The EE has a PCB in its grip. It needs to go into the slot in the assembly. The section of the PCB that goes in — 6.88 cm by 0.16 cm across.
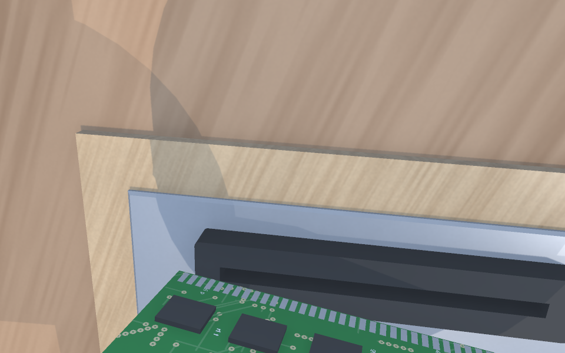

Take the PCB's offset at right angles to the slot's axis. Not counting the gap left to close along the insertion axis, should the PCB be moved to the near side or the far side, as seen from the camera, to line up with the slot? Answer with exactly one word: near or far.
far
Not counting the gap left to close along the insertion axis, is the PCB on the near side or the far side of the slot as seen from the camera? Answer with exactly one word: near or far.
near
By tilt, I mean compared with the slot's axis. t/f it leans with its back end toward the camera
true
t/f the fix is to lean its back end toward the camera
false
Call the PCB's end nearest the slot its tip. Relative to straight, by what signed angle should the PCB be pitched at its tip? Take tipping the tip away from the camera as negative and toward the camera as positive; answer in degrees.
+3°
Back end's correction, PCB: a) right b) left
a
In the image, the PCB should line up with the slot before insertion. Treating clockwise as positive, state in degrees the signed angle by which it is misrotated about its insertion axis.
+5°
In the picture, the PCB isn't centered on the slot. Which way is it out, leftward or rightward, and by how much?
Leftward, 8.9 mm
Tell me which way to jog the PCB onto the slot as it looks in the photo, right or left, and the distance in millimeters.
Right, 8.9 millimeters
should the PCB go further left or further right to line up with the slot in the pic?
further right
